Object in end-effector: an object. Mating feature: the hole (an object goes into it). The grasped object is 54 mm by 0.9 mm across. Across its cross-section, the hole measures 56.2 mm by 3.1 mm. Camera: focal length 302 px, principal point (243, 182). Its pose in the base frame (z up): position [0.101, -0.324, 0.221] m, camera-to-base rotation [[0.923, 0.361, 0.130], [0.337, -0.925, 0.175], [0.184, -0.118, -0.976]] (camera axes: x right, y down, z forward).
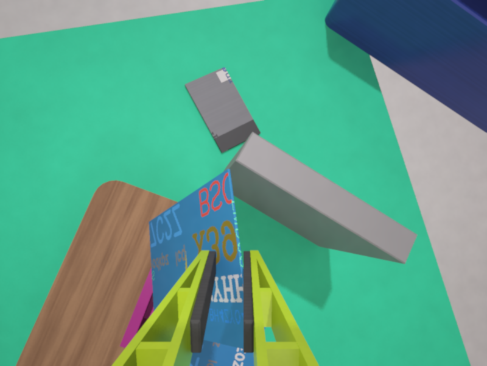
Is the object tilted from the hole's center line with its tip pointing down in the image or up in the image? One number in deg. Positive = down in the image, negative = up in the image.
12

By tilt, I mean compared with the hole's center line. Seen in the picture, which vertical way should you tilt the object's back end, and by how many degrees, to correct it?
Down, 12°

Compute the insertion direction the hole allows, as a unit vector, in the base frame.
[0.00, 0.00, -1.00]

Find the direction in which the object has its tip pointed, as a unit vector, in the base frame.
[-0.29, -0.33, -0.90]

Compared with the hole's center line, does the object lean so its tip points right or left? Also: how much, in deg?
23 degrees left

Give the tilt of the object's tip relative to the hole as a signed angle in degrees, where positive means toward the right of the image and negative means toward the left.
-23°

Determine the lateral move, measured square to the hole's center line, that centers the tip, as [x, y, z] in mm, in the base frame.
[5.4, -7.7, 0.0]

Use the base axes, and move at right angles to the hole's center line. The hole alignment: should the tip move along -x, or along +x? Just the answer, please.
+x

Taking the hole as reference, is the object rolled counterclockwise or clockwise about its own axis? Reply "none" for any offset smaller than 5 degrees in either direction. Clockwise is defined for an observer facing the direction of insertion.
counterclockwise

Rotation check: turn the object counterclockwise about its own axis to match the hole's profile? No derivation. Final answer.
no

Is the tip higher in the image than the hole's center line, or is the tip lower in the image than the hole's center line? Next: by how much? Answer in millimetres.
9 mm higher

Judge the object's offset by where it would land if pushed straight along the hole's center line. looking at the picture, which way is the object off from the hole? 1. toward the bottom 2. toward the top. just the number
2
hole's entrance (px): (157, 287)
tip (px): (152, 272)
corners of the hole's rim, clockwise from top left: (174, 237), (179, 238), (140, 340), (134, 338)
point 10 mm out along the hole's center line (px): (156, 291)
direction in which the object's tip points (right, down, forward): [-0.55, 0.30, 0.78]
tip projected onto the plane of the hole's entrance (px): (153, 270)
